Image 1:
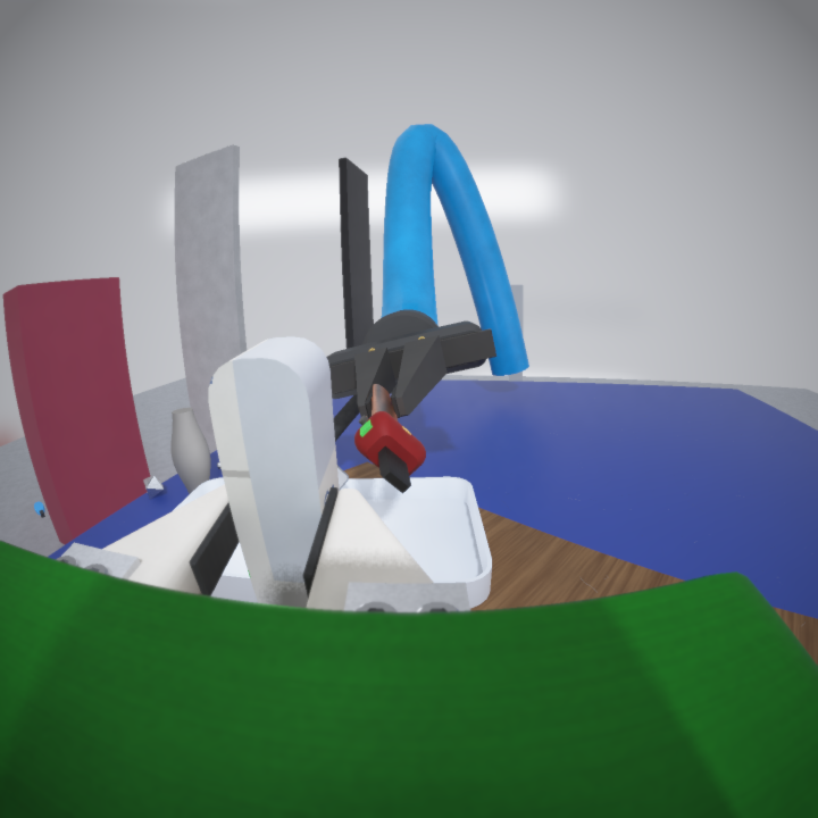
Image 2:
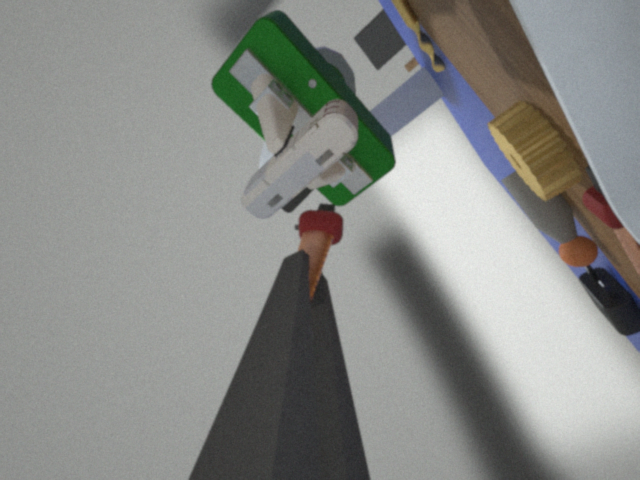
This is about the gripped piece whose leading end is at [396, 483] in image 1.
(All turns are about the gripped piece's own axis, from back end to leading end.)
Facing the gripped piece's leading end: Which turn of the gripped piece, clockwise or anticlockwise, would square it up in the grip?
clockwise
